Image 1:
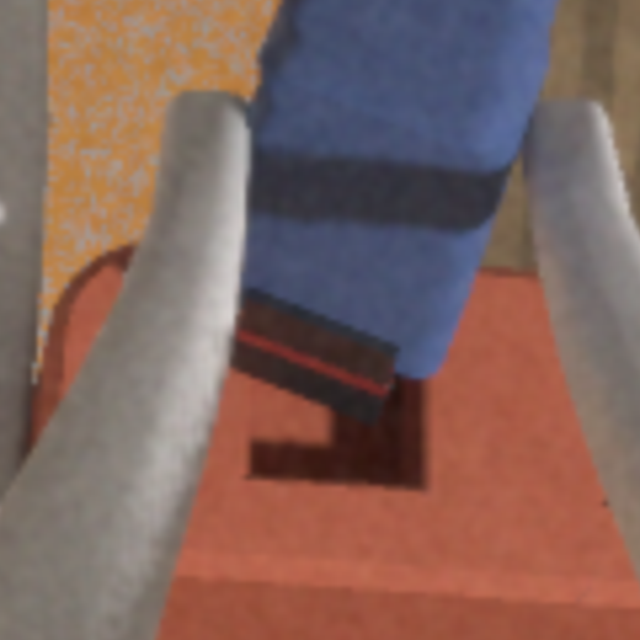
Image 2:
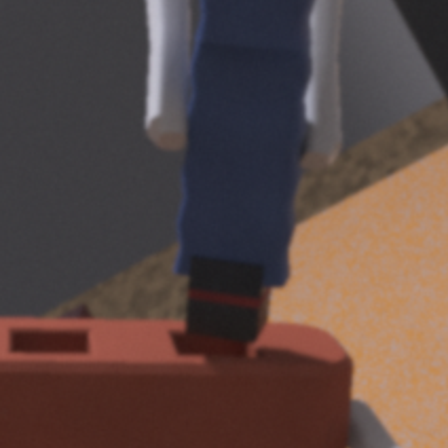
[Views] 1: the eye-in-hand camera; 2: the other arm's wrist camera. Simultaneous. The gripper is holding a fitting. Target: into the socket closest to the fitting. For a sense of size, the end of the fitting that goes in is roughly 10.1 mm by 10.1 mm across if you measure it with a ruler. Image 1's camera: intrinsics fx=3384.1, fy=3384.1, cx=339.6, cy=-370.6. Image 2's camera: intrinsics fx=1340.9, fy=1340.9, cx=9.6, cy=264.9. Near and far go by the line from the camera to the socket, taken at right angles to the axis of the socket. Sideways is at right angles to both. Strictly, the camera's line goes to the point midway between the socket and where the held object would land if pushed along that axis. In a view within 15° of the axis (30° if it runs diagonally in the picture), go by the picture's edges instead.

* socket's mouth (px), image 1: (337, 394)
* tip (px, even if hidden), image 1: (328, 334)
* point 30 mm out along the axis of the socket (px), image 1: (413, 206)
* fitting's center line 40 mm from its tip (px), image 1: (410, 34)
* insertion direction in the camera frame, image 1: [-0.15, 0.55, 0.82]
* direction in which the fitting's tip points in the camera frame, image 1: [-0.12, 0.59, 0.80]
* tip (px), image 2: (226, 328)
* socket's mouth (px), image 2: (214, 343)
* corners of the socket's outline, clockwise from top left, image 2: (170, 330), (247, 332), (261, 356), (179, 354)
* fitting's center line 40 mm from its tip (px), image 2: (253, 46)
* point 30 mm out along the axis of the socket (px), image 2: (225, 137)
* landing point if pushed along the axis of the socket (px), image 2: (225, 349)
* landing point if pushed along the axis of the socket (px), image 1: (321, 352)
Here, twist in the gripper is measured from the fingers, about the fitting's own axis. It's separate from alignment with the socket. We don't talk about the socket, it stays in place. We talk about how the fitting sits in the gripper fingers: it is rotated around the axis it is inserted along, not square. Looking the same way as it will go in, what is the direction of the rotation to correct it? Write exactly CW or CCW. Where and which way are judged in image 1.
CCW
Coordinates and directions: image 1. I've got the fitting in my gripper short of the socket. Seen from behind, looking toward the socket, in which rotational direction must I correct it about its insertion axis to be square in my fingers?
Counter-clockwise
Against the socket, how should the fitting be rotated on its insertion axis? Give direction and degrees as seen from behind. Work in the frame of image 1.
Anticlockwise 20°
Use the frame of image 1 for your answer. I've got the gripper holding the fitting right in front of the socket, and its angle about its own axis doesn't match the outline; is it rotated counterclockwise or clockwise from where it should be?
It's rotated 20° clockwise from where it should be.
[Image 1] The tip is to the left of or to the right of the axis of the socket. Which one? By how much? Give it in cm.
left, 0.20 cm
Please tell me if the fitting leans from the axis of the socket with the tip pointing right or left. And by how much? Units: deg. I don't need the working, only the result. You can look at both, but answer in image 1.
right, 2 degrees
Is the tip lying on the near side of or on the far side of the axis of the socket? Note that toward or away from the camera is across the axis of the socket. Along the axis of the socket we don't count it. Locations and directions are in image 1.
far side
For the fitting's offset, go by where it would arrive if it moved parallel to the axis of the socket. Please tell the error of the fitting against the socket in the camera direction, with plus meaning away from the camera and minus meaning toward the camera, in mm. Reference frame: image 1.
+2.3 mm
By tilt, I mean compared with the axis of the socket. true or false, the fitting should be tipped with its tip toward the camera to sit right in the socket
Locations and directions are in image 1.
false
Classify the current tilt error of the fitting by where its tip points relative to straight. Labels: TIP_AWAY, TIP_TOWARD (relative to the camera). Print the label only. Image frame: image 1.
TIP_TOWARD
